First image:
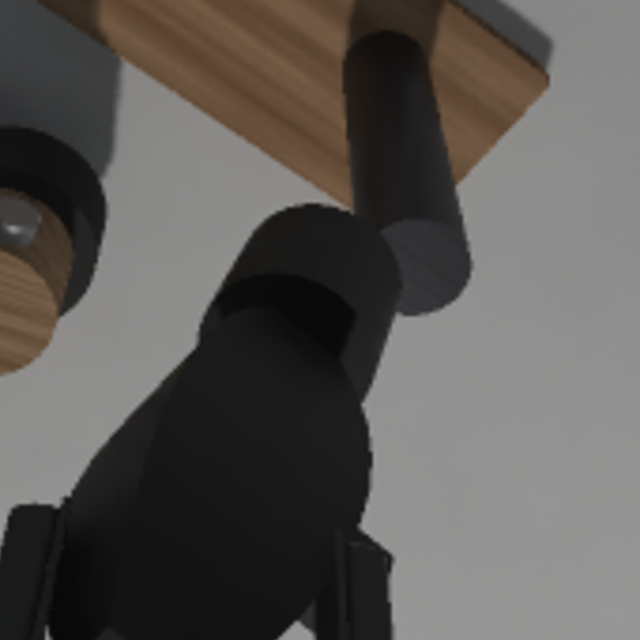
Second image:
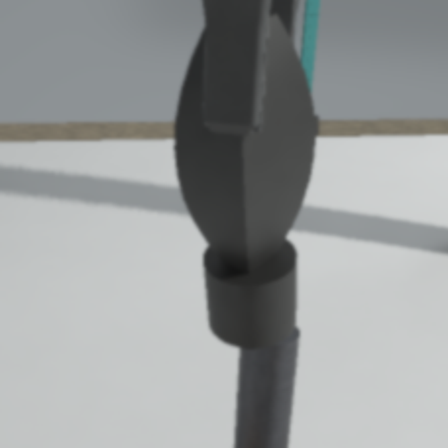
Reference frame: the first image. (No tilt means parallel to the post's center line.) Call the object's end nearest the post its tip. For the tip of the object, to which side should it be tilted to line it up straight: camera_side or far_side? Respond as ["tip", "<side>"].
["tip", "camera_side"]
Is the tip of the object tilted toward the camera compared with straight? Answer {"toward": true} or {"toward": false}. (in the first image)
{"toward": false}
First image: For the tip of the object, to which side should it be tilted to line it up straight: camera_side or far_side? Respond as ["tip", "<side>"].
["tip", "camera_side"]
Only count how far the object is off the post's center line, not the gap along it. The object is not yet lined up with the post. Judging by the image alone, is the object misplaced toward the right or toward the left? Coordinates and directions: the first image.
Toward the left
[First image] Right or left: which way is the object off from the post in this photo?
It's off to the left.
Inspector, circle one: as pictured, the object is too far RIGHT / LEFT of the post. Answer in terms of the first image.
Left
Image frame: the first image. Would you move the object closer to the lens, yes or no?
No
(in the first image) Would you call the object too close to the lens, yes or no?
Yes
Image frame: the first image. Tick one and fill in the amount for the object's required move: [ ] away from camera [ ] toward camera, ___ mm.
Away from camera, 6.7 mm
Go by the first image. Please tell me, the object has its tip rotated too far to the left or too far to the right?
Too far to the right.
